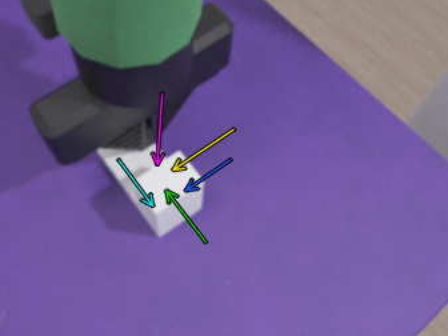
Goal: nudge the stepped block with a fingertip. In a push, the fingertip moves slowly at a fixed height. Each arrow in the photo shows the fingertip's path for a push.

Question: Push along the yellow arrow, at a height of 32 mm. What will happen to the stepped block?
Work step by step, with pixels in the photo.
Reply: The push goes from [234, 129] to [173, 169].
In the photo, it goes mostly left.
The center of mass is at [159, 185]. Projected to the push's height, it's at [158, 179].
The push's line passes through the center of mass.
Pushing left, through the center of mass, slides it with almost no turn.
Answer: It slides along with almost no turn.
